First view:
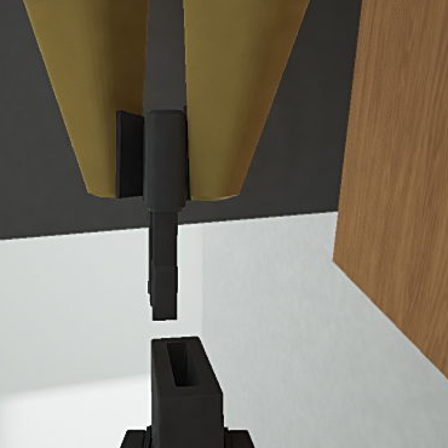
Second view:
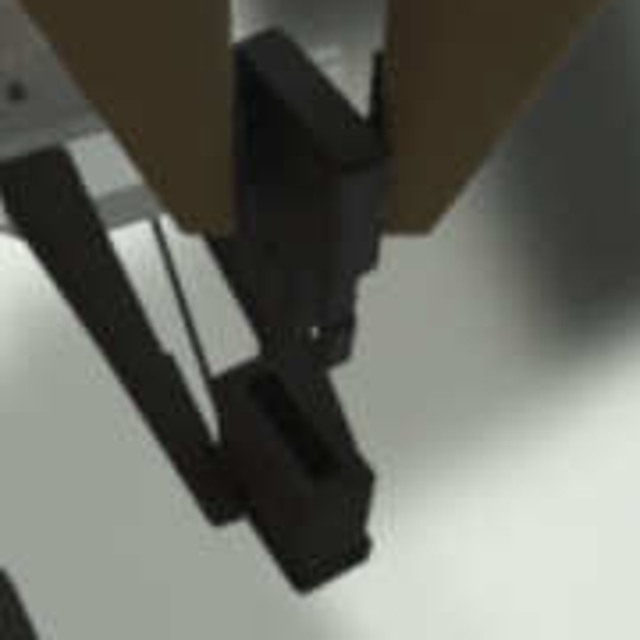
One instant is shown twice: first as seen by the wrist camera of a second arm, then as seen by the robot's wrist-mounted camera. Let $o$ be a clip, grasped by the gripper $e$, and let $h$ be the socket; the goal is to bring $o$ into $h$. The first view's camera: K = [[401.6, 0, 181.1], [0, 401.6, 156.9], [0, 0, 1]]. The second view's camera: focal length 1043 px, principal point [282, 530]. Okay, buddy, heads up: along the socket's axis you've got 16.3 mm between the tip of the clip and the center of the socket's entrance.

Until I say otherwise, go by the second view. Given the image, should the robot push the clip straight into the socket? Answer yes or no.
No. Shift the clip 0.9 mm left and 8.7 mm towards the camera. Then push it straight in.

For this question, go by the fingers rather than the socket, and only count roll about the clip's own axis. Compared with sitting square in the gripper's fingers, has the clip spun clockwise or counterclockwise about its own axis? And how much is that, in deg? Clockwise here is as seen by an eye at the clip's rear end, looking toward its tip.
Counterclockwise, 31.4°

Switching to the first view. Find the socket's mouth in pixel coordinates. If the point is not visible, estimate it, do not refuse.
[182, 361]

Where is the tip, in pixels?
[161, 304]

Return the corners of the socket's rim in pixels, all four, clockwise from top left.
[166, 343], [187, 341], [201, 385], [175, 387]

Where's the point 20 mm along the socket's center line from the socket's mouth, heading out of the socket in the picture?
[181, 279]

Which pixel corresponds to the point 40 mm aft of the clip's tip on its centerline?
[162, 130]

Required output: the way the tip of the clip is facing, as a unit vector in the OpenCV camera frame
[0.00, 1.00, -0.04]

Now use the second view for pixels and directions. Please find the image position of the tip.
[302, 321]

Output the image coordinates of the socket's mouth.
[292, 425]

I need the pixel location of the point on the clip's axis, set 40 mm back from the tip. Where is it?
[308, 112]

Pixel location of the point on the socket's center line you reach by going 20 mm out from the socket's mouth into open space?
[295, 351]

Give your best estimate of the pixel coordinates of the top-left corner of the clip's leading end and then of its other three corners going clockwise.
[255, 284], [282, 271], [352, 359], [323, 374]

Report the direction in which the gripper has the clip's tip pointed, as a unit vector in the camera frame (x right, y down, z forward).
[0.00, 0.45, 0.89]

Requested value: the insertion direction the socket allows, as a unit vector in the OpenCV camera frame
[-0.01, 0.45, 0.89]

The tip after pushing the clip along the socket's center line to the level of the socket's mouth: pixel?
[299, 382]

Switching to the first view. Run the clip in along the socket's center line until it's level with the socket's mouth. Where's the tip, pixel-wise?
[161, 377]

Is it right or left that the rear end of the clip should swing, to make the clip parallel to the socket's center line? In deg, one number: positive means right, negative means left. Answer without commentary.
-0.7
